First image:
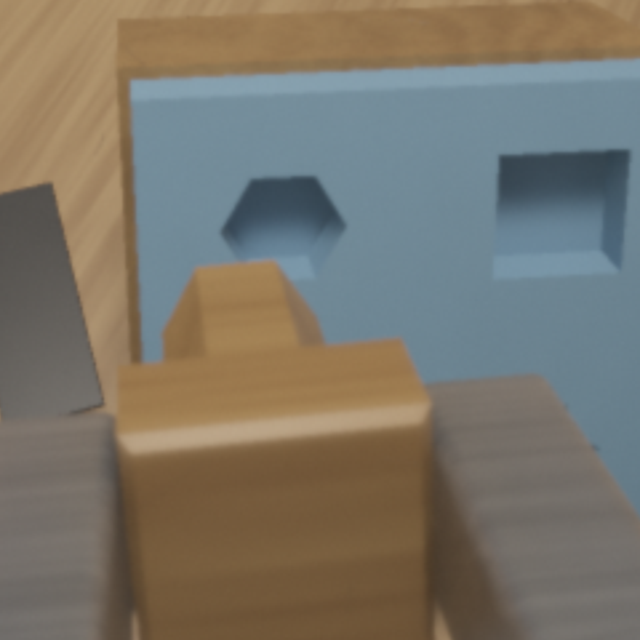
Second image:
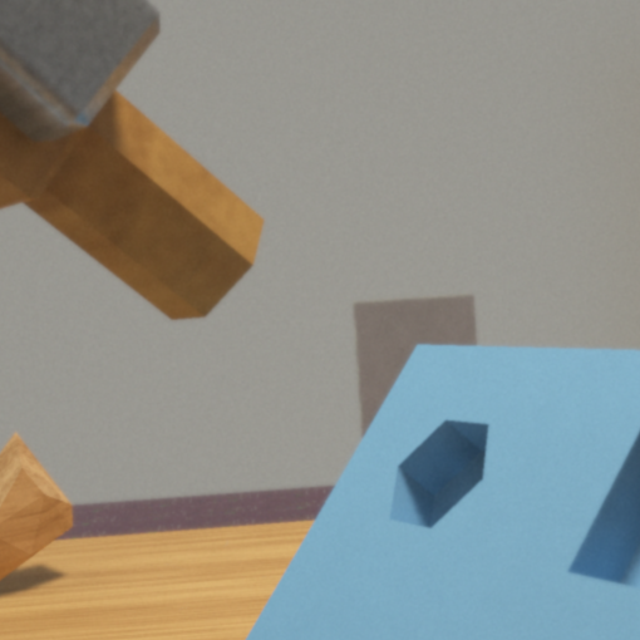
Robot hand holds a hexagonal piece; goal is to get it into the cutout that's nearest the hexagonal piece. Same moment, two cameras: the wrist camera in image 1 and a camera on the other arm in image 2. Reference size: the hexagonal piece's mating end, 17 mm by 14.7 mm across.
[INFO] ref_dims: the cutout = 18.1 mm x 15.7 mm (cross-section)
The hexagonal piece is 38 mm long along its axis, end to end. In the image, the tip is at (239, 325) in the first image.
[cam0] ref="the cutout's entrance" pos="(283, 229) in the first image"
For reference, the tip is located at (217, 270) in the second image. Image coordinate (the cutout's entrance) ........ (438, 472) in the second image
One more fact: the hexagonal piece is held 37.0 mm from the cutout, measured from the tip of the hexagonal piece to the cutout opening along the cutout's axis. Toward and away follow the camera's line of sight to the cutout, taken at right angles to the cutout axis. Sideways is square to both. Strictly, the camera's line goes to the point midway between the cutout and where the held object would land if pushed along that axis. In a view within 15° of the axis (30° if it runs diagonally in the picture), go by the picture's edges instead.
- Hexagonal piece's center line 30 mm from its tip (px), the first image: (272, 496)
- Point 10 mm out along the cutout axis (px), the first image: (293, 258)
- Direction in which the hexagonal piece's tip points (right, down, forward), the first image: [-0.08, -0.28, 0.96]
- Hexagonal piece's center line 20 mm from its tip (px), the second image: (92, 166)
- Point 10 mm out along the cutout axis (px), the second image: (387, 429)
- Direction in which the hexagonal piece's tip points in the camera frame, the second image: [0.67, 0.56, 0.49]
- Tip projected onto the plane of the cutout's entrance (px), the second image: (413, 434)
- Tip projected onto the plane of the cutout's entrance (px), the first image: (214, 199)

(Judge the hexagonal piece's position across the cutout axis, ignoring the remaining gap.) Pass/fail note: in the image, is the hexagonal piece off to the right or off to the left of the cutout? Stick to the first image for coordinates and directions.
Off to the left

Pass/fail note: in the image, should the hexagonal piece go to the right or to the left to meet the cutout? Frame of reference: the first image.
To the right

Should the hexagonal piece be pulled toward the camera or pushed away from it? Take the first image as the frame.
pushed

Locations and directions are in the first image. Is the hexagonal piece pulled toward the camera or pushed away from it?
pulled

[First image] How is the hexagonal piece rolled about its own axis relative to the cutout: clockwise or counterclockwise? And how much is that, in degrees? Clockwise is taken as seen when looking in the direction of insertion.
Counterclockwise, 3°

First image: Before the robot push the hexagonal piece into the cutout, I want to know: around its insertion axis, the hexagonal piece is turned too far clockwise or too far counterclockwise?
Too far counterclockwise

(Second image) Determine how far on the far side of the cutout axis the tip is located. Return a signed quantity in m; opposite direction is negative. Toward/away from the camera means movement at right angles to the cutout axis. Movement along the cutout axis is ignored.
0.011
